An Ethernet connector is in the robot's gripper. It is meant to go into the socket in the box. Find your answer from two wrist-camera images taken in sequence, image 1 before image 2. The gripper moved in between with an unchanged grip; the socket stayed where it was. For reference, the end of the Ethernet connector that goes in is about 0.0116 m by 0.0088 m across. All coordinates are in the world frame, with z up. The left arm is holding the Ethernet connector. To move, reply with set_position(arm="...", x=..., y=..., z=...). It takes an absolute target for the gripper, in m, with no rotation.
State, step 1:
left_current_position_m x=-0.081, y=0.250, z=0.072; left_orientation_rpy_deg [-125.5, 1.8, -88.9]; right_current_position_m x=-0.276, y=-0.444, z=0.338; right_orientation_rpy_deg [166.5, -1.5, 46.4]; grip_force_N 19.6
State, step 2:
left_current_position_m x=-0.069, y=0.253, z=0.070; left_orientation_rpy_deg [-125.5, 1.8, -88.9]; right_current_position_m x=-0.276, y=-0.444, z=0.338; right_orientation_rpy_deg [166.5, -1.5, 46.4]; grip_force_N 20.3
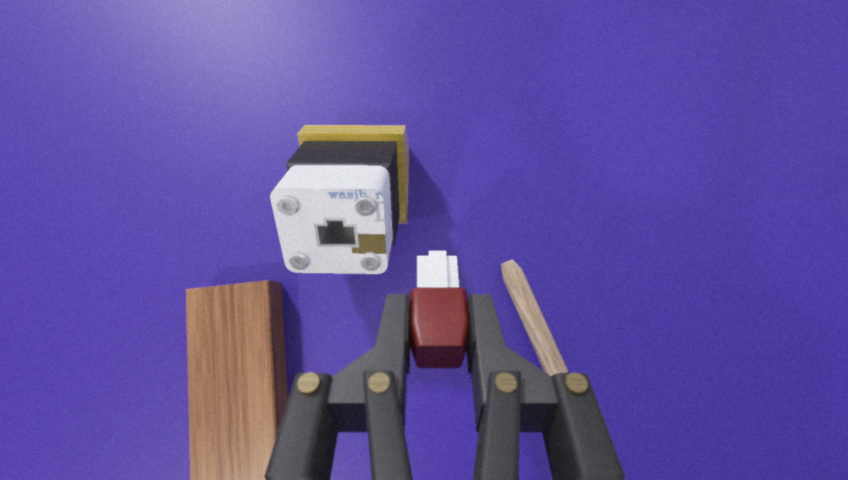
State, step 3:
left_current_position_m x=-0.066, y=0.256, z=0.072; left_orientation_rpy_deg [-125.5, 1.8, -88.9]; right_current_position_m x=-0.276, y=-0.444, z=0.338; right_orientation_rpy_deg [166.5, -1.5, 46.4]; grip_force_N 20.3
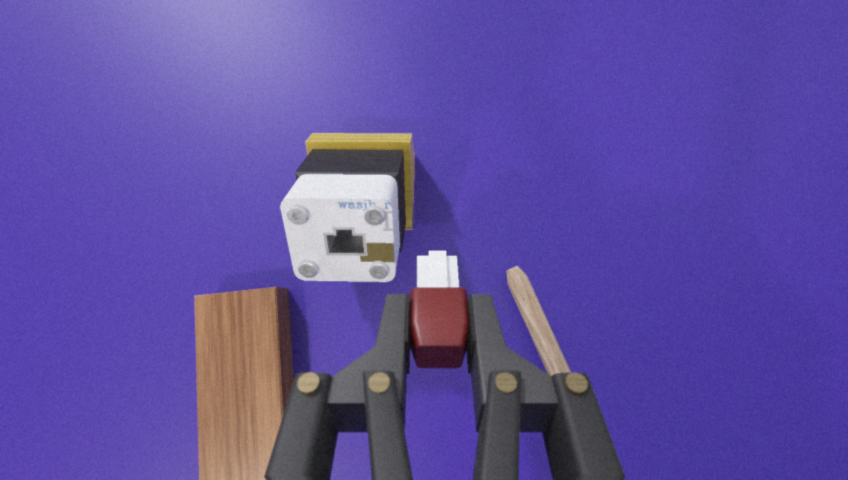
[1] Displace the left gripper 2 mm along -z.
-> set_position(arm="left", x=-0.066, y=0.256, z=0.070)
